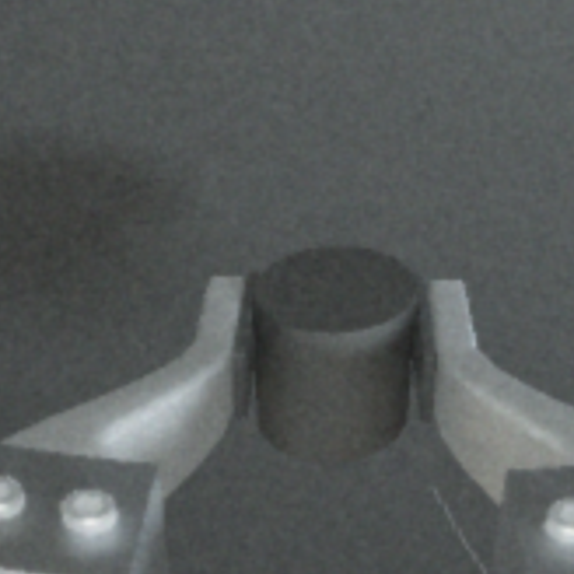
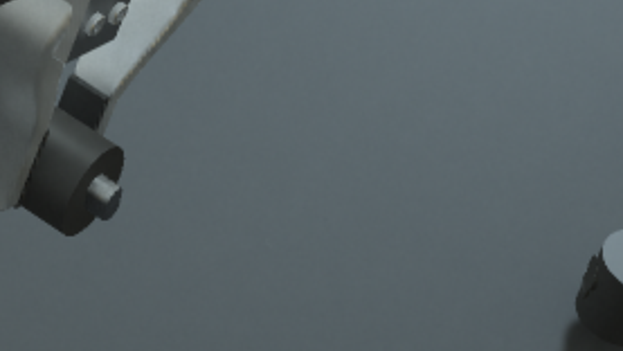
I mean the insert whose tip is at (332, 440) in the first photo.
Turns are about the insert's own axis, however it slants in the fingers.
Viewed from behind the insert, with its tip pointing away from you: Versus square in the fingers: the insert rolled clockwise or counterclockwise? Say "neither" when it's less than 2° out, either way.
clockwise
